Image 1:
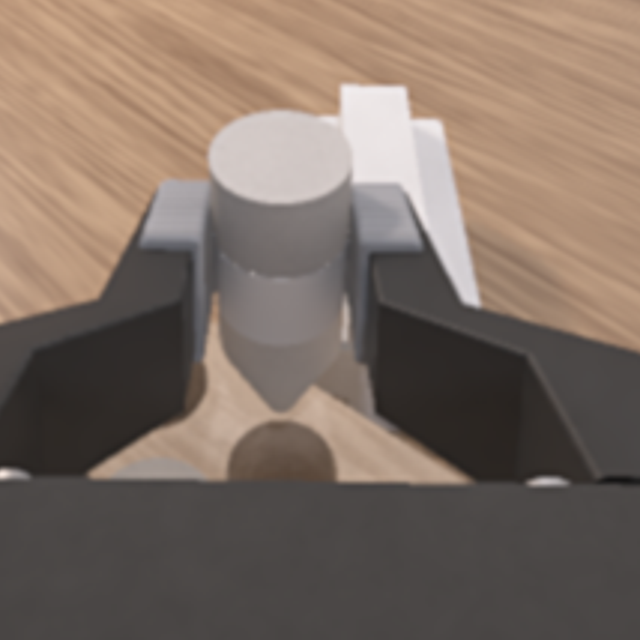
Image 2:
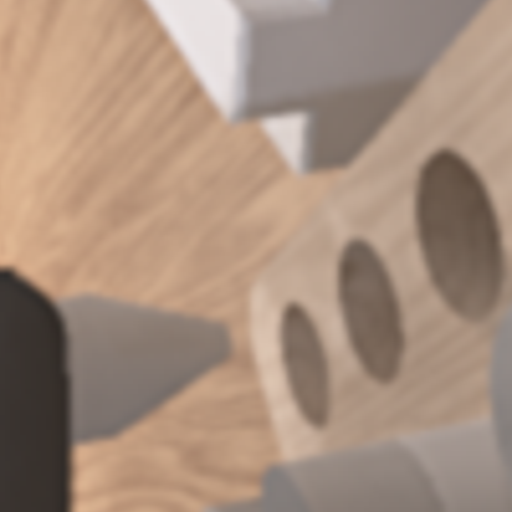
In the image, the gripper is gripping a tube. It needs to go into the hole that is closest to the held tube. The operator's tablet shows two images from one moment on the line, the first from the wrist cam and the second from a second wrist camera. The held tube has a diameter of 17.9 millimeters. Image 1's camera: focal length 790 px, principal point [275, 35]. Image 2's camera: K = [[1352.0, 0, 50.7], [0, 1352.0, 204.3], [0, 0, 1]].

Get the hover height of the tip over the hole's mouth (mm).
18.9
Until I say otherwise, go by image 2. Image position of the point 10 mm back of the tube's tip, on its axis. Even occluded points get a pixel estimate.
[149, 355]
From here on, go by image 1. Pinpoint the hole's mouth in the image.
[282, 471]
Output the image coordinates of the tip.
[280, 400]
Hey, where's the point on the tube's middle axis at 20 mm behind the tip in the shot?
[280, 312]
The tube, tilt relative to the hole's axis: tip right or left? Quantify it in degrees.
0 degrees
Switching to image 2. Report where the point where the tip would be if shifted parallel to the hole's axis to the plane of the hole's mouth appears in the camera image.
[368, 311]
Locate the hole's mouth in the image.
[368, 310]
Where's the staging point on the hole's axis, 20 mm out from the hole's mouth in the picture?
[218, 340]
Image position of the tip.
[226, 339]
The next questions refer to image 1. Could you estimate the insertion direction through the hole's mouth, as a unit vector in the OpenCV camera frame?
[0.00, 0.86, 0.51]
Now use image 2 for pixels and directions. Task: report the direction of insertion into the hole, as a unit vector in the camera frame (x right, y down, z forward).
[0.97, -0.17, 0.18]
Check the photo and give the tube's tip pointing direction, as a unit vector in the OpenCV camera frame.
[0.97, -0.17, 0.18]
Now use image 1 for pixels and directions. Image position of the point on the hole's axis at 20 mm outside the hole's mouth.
[282, 396]
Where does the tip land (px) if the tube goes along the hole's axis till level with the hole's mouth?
[280, 470]
